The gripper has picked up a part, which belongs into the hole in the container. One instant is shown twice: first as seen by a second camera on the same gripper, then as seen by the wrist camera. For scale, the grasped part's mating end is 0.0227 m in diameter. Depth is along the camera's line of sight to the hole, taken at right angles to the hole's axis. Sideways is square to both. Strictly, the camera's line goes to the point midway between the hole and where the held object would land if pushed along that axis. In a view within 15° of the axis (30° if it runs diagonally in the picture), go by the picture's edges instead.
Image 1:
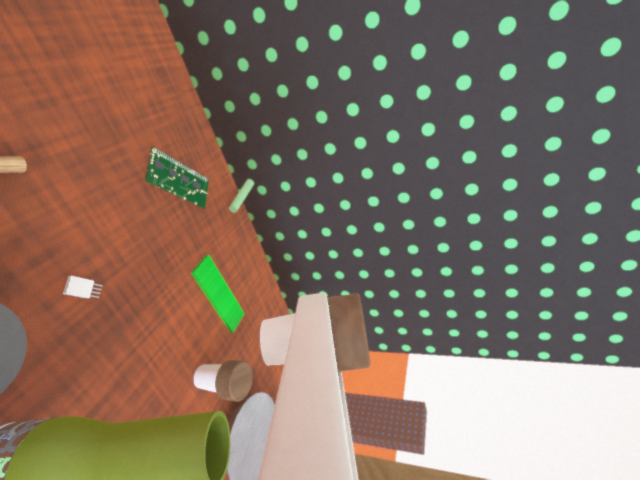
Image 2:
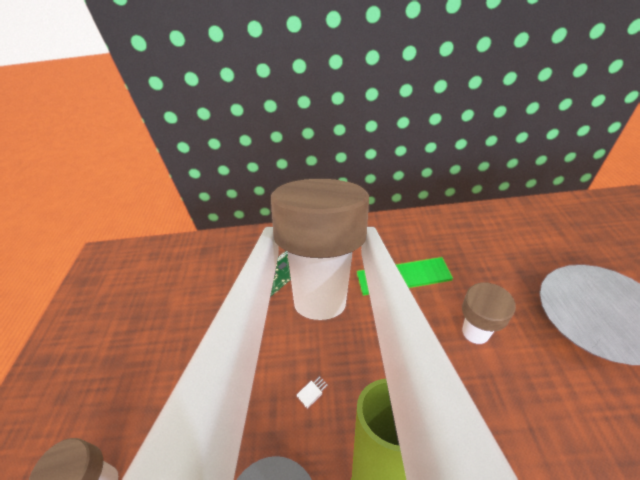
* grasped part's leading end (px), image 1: [266, 342]
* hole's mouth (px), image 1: [218, 447]
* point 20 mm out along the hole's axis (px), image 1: [265, 442]
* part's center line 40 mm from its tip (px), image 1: [355, 330]
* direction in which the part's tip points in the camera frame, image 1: [-0.99, 0.15, 0.08]
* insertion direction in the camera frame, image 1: [-0.99, 0.15, 0.08]
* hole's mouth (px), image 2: [397, 411]
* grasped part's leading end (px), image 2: [319, 302]
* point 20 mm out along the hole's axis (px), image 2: [404, 368]
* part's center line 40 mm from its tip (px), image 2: [319, 204]
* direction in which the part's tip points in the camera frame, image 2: [0.00, 0.89, 0.45]
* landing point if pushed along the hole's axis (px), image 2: [319, 347]
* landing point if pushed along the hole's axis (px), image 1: [217, 348]
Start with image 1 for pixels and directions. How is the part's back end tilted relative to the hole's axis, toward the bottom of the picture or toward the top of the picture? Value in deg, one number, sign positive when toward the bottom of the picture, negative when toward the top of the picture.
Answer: 0
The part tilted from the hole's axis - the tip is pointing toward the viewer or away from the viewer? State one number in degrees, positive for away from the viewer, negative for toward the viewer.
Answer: 0
